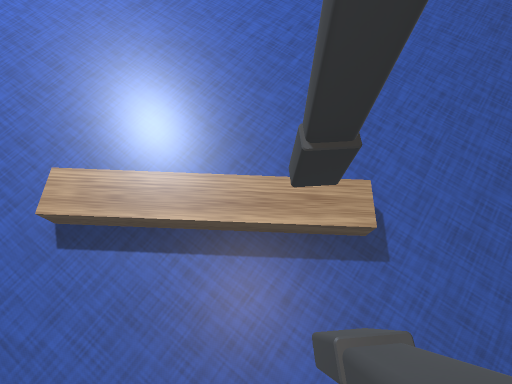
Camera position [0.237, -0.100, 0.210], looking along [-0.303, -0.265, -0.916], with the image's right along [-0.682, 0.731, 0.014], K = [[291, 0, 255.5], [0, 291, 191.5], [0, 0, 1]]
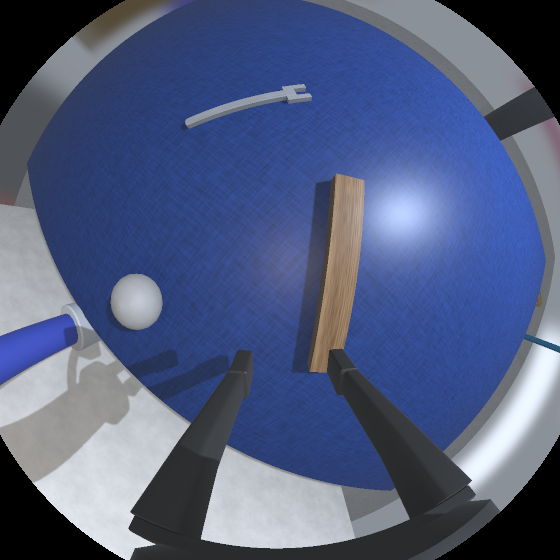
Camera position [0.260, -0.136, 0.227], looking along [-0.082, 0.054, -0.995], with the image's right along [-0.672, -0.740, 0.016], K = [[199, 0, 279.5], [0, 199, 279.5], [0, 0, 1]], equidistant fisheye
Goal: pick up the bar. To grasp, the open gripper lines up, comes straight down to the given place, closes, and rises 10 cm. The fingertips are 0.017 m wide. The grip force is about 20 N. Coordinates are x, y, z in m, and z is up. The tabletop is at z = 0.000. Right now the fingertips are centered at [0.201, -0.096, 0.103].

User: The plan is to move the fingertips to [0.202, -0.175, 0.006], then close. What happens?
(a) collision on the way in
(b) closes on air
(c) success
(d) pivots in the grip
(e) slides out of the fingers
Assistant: c

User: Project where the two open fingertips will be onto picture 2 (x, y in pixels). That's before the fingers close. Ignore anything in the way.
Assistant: [313, 275] and [356, 276]
